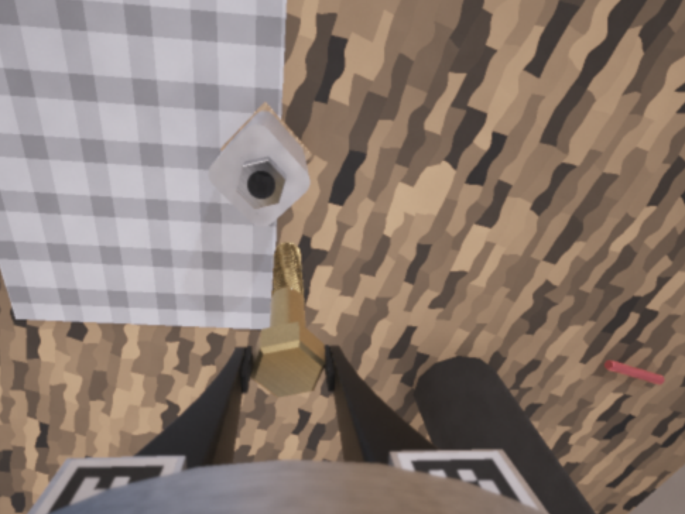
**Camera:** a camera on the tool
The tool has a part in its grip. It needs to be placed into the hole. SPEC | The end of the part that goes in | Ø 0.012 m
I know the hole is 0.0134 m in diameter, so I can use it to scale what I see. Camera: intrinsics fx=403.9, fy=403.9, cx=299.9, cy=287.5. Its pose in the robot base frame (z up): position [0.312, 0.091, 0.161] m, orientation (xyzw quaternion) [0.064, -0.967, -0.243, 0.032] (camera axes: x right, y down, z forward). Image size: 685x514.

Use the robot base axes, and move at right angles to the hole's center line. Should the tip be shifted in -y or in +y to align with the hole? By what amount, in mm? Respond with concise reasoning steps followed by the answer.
Move right ≈ -14.2 mm, along [-1.00, -0.03, 0.00]
Move away from the camera ≈ -22.1 mm, along [-0.03, 1.00, 0.00]
y: -14.2 × -0.03 + -22.1 × 1.0 = -21.7 mm
Answer: -y, 21.7 mm

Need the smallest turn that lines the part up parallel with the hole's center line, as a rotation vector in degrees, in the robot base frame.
[2, 0, 0]

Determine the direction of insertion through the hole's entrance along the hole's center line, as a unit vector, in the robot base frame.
[0.00, 0.00, -1.00]

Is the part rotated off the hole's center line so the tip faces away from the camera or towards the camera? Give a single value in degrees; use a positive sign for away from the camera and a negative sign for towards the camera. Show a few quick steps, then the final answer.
Tip at [287, 253]
50 mm back along its center line: [287, 318]
If it were straight, that would be at [287, 315]
The difference has a component of 3.9 px away from the camera
At about 2.58 px/mm, that's 3.9 / 2.58 = 1.5 mm
Its back end leans asin(1.5 / 50) = 2° that way, so its tip points towards the camera
Answer: -2

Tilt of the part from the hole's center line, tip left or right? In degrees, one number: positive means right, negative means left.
0

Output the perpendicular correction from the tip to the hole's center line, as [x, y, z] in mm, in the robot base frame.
[14.8, -21.7, 0.0]

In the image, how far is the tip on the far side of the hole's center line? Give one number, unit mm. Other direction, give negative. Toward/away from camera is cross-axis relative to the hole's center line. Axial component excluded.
22.1

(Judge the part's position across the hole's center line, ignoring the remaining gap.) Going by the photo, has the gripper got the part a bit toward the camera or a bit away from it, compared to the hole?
A bit away from the camera, 22.1 mm.
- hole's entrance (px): [261, 185]
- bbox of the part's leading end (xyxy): [274, 241, 300, 265]

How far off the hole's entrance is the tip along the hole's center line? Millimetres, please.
Unclear when looking along the axis: roughly 20 to 41 mm. A look from the side would help.
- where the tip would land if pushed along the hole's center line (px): [287, 232]
